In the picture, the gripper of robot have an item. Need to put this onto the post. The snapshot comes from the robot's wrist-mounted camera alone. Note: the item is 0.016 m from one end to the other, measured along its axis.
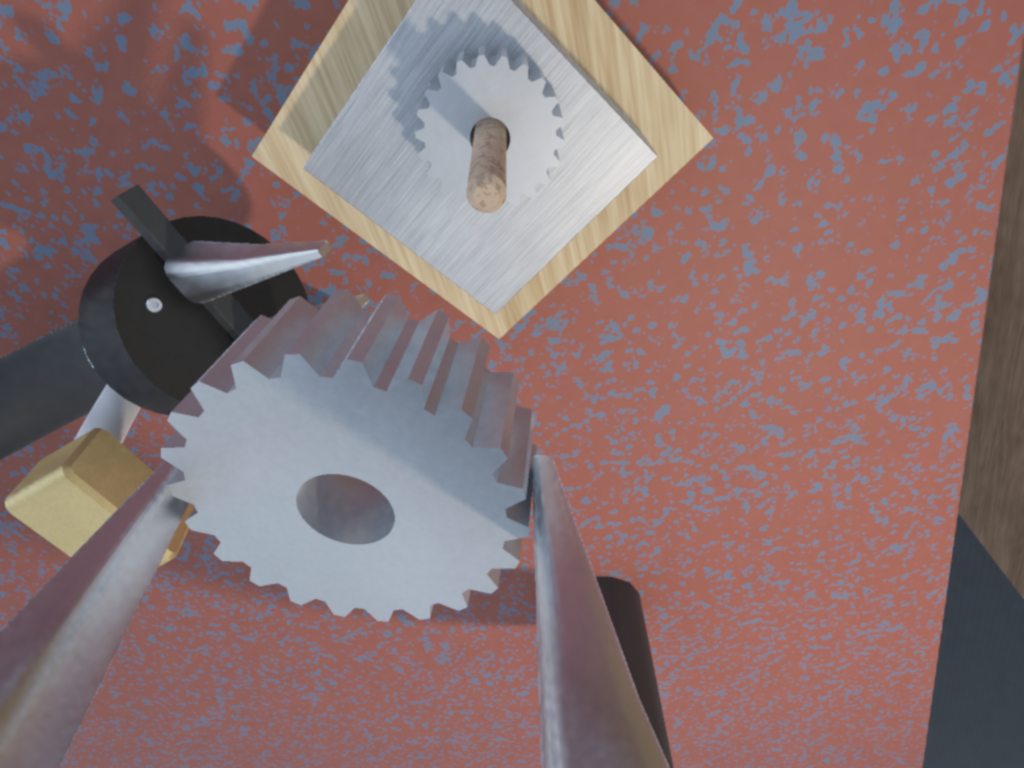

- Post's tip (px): (486, 196)
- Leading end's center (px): (380, 432)
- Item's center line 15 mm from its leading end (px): (348, 503)
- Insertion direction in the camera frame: [-0.01, -0.62, 0.79]
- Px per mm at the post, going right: 3.9
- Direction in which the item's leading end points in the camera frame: [0.10, -0.57, 0.82]
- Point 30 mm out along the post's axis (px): (482, 246)
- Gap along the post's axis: 83.7 mm
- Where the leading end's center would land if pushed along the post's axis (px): (432, 218)
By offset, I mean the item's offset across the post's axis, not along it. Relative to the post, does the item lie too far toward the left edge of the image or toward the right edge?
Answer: It lies too far toward the left edge.
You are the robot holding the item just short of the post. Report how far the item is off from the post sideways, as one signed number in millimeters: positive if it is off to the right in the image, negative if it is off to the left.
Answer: -13.1 mm
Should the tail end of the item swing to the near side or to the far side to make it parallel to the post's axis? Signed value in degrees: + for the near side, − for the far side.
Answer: -2
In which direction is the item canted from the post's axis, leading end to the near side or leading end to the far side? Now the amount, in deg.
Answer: Far side, 2°
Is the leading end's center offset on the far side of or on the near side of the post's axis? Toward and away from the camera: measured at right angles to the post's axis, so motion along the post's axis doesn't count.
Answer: Far side
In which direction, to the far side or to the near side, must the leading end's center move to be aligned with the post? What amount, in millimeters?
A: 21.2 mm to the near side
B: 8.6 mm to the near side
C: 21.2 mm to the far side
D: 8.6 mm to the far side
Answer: B
